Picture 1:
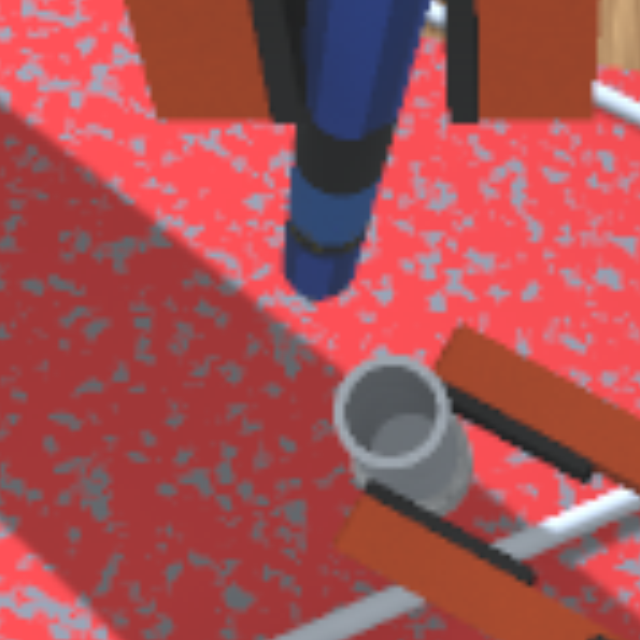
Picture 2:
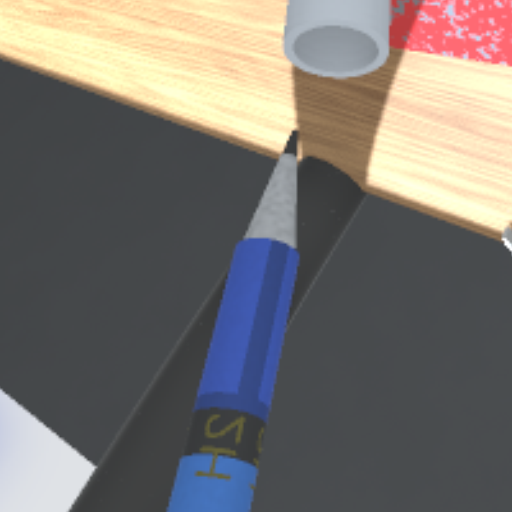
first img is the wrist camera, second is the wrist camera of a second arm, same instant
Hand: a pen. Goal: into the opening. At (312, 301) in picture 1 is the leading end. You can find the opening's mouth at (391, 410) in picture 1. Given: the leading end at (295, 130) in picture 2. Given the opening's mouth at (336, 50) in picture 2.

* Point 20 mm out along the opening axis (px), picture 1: (376, 379)
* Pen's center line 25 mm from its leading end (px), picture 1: (323, 242)
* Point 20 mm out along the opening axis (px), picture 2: (323, 214)
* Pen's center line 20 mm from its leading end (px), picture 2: (260, 282)
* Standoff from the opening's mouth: 4.0 mm
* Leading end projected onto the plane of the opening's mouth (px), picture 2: (298, 103)
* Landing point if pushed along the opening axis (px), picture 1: (316, 309)
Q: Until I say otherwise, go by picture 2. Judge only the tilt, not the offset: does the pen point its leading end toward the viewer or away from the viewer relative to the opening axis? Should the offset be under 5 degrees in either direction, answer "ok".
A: Away
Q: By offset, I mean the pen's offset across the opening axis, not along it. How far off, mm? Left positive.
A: 4.1 mm
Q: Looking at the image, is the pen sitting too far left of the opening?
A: Yes
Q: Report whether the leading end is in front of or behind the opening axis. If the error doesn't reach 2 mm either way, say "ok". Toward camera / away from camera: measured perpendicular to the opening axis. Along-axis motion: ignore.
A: Behind
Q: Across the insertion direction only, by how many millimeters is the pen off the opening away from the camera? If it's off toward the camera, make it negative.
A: +13.4 mm
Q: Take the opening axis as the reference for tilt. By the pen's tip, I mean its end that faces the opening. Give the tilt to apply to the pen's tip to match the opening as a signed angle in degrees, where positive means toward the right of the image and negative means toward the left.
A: -6°
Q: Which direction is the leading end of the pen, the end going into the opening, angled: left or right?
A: right
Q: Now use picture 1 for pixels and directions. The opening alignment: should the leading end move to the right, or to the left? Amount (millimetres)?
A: 8.3 mm right
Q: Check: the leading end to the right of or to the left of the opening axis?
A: Left
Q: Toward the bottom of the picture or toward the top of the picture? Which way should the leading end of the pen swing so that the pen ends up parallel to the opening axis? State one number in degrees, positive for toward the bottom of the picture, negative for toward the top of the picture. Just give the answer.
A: 0
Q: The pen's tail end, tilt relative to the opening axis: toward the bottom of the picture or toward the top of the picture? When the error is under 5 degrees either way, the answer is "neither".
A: neither
